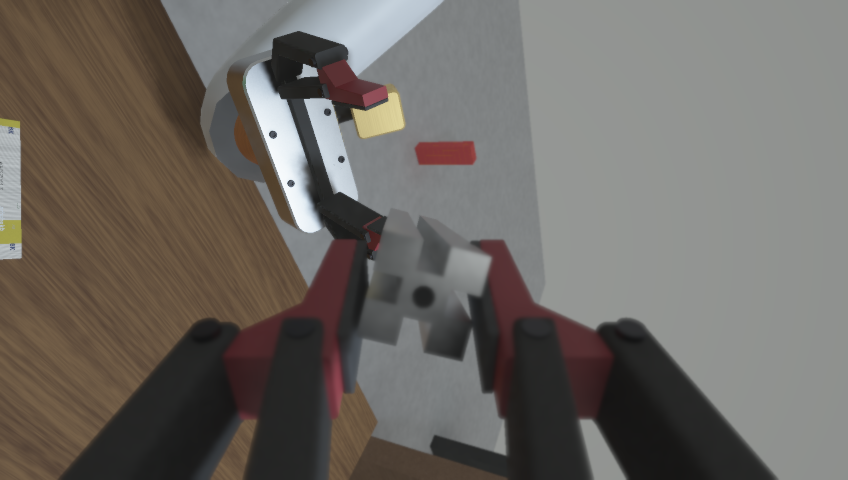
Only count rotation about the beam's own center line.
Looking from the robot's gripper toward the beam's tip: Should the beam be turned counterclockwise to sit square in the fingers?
yes
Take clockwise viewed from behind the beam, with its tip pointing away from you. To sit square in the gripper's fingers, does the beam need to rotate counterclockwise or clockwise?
counterclockwise
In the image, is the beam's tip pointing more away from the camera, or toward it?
away
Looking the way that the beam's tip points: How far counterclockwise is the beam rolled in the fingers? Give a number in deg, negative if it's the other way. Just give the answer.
-14
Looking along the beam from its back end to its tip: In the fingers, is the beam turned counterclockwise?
no
